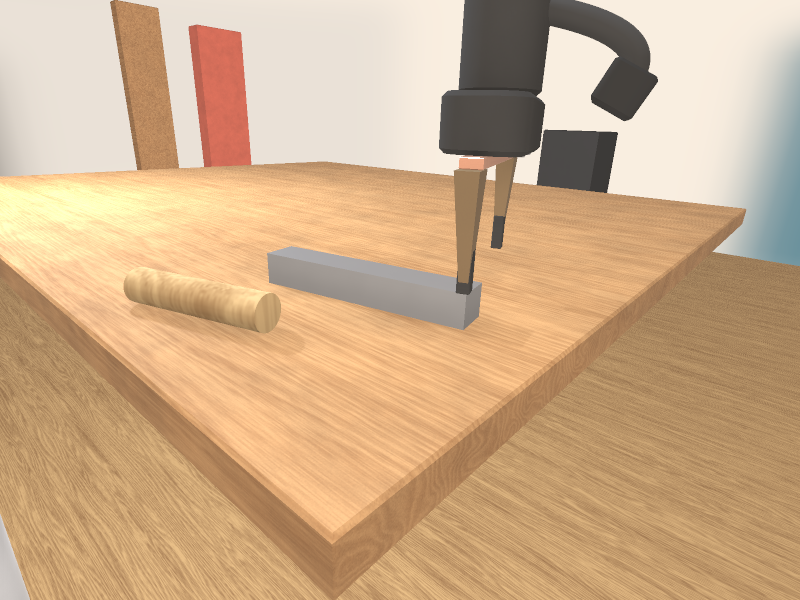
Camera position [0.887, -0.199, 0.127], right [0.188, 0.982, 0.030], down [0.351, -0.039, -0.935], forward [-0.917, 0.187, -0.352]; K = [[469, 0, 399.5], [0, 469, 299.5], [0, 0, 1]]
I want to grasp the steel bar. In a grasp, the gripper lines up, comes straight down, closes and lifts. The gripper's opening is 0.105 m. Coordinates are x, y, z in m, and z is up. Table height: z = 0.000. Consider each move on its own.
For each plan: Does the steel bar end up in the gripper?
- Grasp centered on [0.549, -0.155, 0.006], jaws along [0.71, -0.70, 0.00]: Yes
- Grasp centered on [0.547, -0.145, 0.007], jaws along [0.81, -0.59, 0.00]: Yes
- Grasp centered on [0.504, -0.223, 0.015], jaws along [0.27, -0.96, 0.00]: No
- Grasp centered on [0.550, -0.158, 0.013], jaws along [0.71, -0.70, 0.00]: Yes
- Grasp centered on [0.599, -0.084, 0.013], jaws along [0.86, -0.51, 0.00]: No
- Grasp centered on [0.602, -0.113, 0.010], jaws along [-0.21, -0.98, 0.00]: No
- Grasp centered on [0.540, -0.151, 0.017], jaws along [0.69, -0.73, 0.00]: Yes
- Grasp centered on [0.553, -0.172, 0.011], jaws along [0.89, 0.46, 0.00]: No
